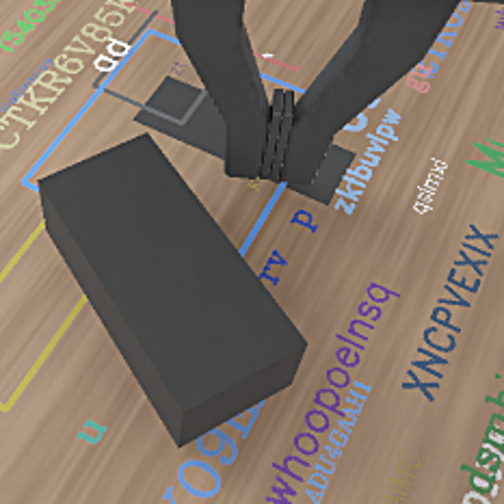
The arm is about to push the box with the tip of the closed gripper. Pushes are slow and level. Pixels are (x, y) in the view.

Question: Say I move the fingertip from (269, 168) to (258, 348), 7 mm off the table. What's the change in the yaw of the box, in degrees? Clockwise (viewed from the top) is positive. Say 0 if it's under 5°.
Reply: 23
